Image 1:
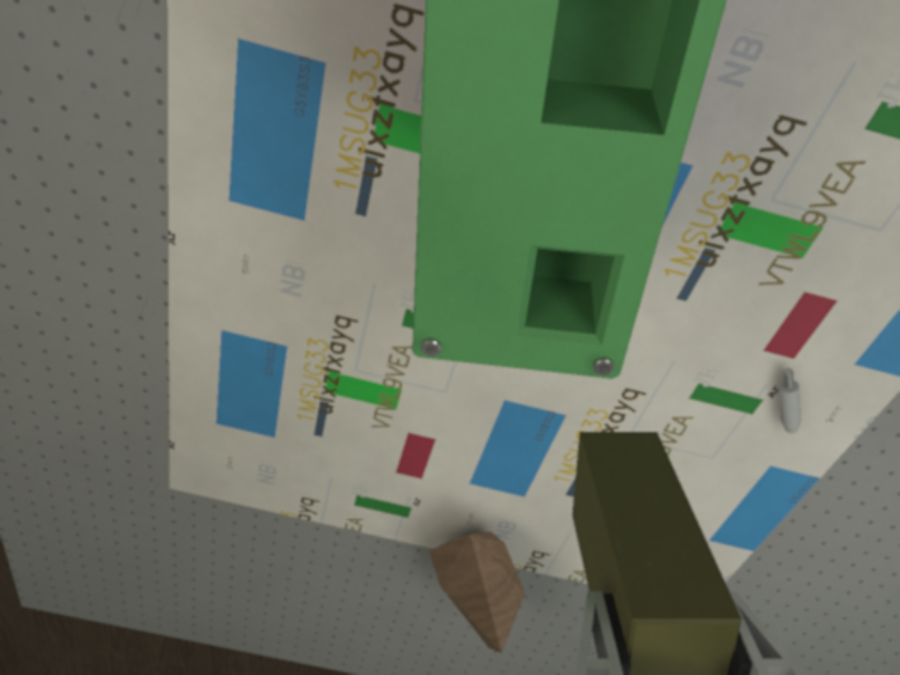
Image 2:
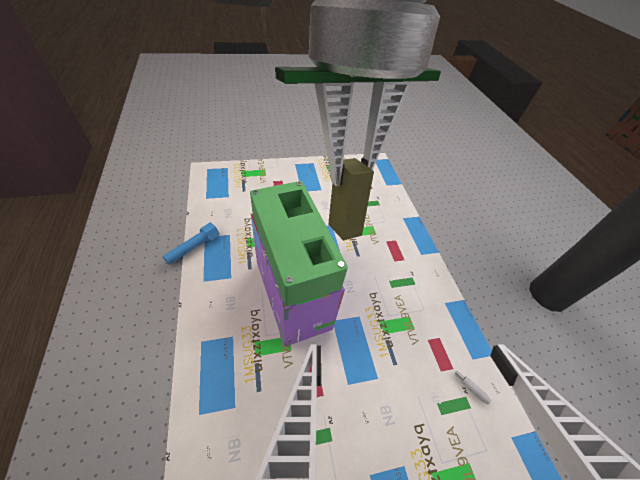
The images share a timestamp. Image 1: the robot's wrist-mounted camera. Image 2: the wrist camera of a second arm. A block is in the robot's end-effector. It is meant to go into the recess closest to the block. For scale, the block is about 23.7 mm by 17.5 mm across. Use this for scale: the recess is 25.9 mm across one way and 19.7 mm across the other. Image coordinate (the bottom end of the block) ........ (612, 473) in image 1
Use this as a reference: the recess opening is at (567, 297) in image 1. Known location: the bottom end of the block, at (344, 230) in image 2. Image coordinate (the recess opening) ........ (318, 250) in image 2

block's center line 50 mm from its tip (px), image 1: (669, 648)
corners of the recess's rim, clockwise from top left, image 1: (537, 252), (615, 260), (595, 339), (524, 331)
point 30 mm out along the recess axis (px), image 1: (571, 374)
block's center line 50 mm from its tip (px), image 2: (353, 172)
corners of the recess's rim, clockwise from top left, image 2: (303, 242), (322, 237), (333, 258), (313, 264)
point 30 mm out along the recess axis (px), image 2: (321, 229)
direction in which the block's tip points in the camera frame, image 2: [-0.07, 0.80, 0.60]
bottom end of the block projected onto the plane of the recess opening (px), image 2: (337, 261)
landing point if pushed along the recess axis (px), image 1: (601, 351)
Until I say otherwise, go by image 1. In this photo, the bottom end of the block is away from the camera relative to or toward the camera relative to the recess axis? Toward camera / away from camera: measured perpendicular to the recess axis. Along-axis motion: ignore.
away
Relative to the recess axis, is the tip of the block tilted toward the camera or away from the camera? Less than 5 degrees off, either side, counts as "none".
away
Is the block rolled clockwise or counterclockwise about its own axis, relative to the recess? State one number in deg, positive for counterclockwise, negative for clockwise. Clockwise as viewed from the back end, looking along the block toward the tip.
4
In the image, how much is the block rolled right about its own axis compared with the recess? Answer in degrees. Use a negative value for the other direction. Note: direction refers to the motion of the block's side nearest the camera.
-4
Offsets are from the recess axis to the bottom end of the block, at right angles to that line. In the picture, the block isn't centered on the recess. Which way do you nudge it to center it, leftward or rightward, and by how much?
Leftward, 8.0 mm
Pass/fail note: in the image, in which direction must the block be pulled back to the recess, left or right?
Left
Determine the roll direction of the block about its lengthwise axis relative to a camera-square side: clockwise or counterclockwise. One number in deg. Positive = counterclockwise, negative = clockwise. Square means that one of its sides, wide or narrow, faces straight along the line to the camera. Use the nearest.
-20
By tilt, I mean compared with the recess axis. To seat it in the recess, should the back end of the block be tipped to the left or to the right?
left
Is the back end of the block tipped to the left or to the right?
right
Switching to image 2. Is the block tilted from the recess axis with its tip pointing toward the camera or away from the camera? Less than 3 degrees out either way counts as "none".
toward
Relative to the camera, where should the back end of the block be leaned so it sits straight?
Toward the camera
